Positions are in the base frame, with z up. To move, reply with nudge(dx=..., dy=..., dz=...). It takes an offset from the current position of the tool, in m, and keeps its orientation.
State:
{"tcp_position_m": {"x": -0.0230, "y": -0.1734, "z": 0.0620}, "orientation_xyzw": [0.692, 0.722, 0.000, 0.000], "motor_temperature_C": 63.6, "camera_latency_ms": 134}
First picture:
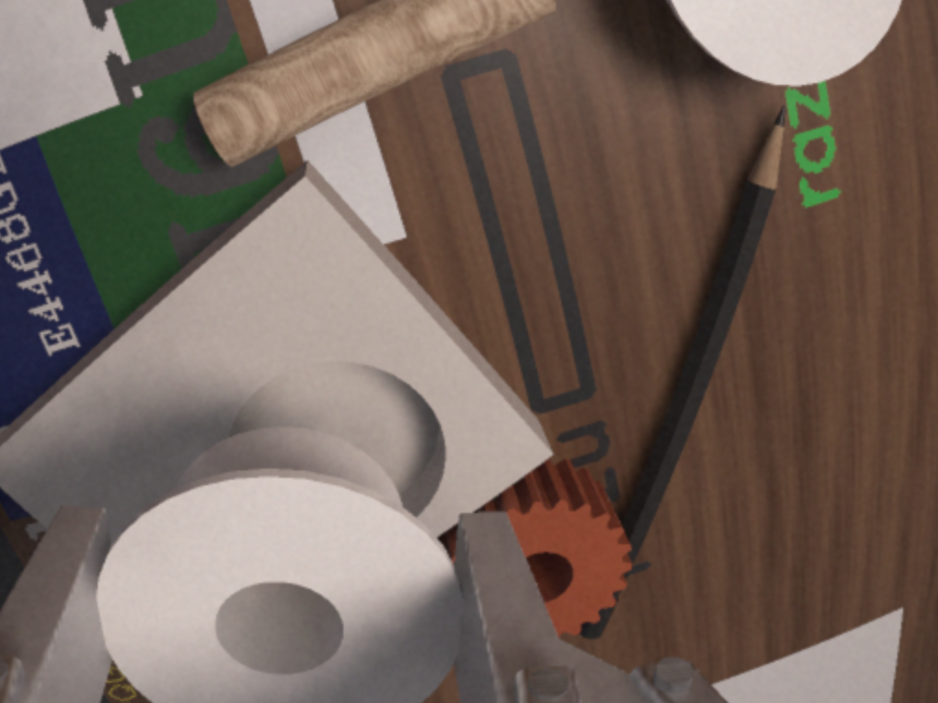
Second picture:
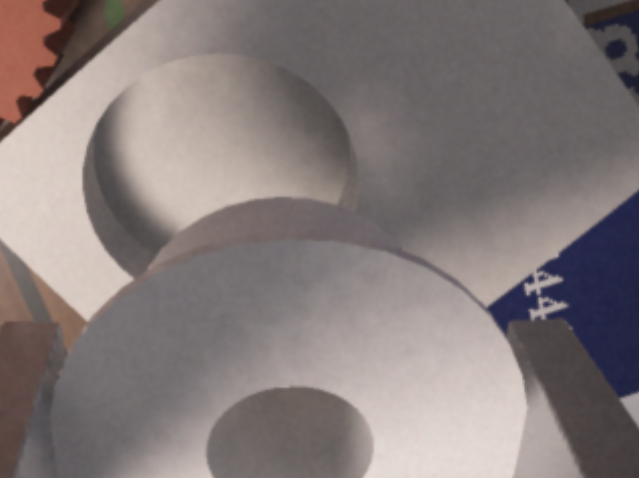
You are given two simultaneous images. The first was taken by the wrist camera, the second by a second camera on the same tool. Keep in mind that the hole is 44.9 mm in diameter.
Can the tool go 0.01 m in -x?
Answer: nudge(dx=-0.0100, dy=0.0000, dz=0.0000)
